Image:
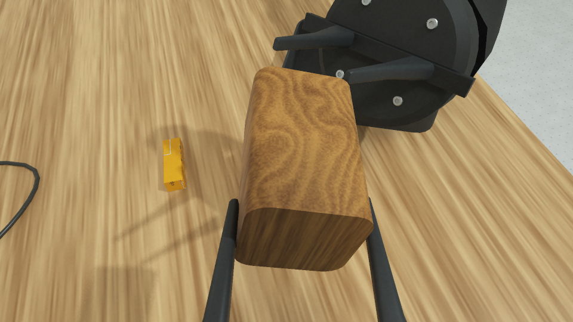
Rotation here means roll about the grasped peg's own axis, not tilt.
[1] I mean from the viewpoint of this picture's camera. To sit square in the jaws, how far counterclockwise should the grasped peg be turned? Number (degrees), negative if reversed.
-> 15
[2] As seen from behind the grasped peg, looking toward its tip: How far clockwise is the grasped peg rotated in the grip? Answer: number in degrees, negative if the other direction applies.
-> 15
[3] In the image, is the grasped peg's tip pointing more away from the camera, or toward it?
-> away
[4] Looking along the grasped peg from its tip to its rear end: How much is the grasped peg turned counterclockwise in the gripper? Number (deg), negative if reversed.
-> 15
